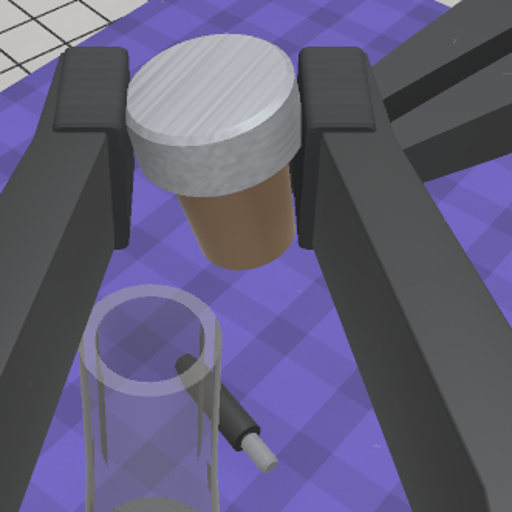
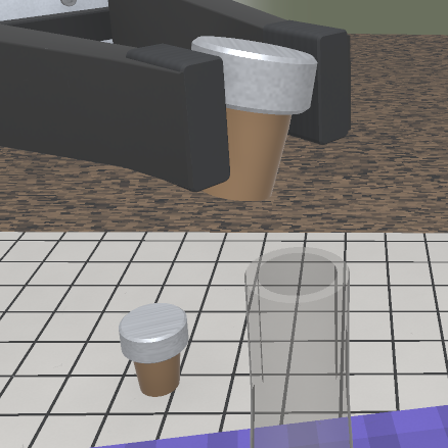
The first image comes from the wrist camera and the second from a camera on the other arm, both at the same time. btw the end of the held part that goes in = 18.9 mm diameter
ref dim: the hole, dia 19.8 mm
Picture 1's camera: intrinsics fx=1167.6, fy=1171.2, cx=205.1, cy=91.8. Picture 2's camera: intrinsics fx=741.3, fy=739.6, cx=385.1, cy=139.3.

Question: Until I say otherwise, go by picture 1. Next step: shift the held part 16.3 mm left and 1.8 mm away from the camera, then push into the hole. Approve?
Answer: No. Swing the held part's back end 14° right, pivoting on its bottom. Then make that move, and guide it straight in.
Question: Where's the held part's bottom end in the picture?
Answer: [247, 234]
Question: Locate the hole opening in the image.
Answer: [150, 337]
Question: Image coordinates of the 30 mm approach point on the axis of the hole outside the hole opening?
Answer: [148, 216]
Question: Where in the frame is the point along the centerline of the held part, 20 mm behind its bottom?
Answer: [222, 142]
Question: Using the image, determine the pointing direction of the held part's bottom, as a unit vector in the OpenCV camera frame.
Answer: [0.22, 0.78, 0.59]
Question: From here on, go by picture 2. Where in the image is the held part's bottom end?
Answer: [235, 189]
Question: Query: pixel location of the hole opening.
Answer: [297, 273]
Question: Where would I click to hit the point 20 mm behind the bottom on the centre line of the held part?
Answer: [248, 101]
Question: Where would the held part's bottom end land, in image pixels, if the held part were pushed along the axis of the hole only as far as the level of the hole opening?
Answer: [241, 298]
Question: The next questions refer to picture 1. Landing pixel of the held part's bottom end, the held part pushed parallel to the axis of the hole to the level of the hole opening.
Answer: [240, 347]
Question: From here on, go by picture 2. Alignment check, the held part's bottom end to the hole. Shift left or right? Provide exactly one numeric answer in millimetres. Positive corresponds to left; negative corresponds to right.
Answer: -13.5
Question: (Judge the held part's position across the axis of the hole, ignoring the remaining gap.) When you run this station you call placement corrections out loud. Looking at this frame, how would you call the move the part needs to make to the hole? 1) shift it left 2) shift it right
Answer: 2
